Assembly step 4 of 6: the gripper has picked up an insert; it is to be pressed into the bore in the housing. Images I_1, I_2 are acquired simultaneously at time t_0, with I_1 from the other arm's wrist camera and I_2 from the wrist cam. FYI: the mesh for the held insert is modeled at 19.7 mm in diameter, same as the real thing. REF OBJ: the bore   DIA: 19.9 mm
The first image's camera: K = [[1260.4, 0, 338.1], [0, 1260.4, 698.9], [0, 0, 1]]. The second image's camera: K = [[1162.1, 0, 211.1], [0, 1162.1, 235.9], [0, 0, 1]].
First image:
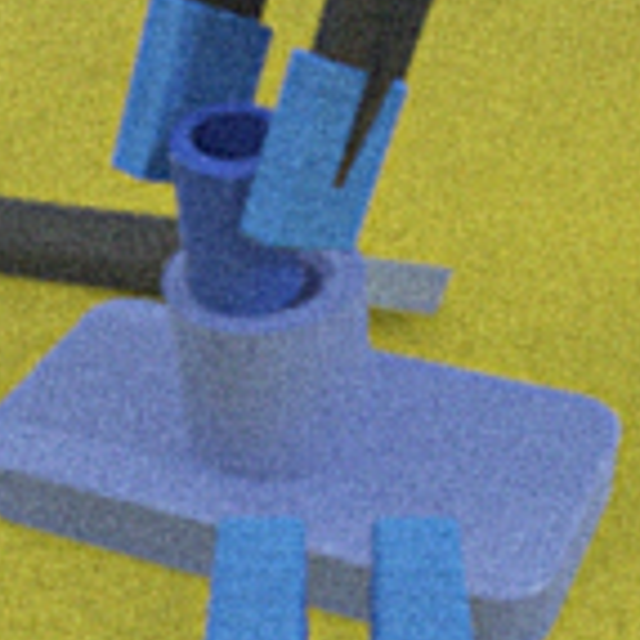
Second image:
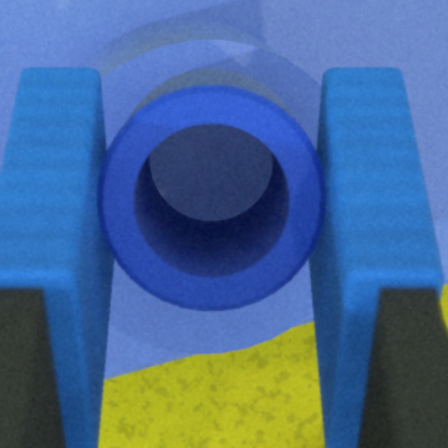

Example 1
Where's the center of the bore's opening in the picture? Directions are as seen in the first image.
(264, 274)
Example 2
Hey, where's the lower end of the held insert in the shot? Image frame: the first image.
(243, 280)
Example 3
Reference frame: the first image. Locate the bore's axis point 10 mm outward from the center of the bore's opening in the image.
(259, 220)
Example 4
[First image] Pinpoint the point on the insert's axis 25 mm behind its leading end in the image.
(233, 144)
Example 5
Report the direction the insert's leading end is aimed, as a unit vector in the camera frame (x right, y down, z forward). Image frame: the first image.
[0.00, 0.56, 0.83]
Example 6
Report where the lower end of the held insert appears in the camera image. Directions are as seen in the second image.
(211, 160)
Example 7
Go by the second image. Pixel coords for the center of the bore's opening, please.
(207, 202)
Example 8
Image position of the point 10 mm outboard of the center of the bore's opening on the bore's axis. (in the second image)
(217, 224)
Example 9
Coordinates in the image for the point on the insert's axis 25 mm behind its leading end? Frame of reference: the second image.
(211, 198)
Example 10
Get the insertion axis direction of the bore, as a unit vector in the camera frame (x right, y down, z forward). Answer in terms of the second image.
[-0.10, -0.25, 0.96]
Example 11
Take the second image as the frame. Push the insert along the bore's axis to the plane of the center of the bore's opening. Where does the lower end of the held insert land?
(210, 158)
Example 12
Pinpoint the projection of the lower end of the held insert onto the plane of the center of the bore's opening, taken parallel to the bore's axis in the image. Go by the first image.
(244, 286)
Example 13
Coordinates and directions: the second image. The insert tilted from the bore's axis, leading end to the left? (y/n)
no
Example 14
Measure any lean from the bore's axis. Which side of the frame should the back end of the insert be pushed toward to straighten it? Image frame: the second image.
Right
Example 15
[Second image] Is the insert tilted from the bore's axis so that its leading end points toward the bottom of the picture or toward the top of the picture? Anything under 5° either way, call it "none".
none
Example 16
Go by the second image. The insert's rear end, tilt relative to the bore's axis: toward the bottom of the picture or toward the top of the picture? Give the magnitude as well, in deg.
up, 3°
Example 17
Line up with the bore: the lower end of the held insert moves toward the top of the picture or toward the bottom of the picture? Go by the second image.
down
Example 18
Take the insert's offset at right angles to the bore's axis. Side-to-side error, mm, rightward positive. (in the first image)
-4 mm
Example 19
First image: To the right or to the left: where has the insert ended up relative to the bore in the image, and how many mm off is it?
To the left, 4 mm
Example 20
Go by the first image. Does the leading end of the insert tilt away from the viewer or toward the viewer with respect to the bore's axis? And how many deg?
away, 6°
